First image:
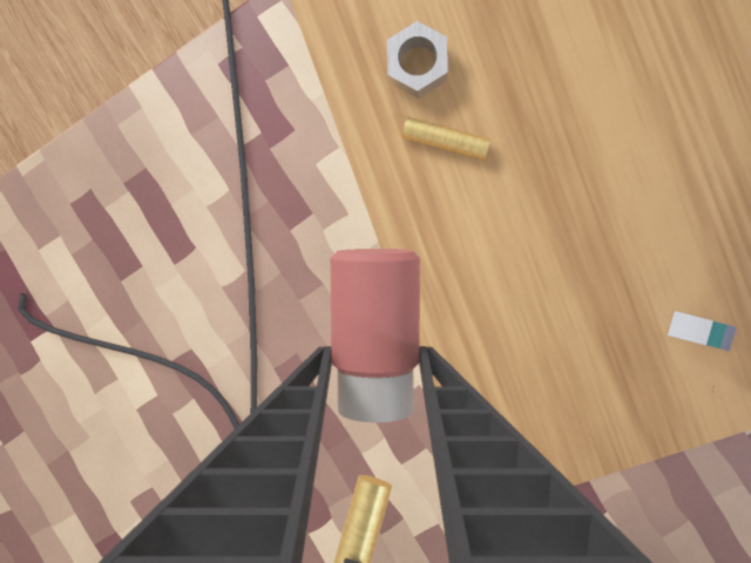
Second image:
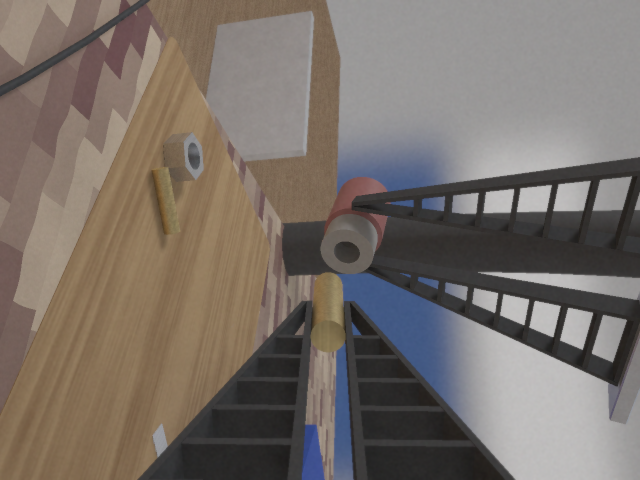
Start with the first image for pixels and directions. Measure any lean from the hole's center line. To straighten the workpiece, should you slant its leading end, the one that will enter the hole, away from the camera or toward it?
toward

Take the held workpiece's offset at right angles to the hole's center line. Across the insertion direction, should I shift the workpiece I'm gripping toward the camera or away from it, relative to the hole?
I should shift it toward the camera.

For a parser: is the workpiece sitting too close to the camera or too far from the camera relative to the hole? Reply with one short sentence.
It is too far from the camera.

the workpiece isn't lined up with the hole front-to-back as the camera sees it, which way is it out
back, away from the camera

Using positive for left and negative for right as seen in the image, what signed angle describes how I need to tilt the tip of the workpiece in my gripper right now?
17°
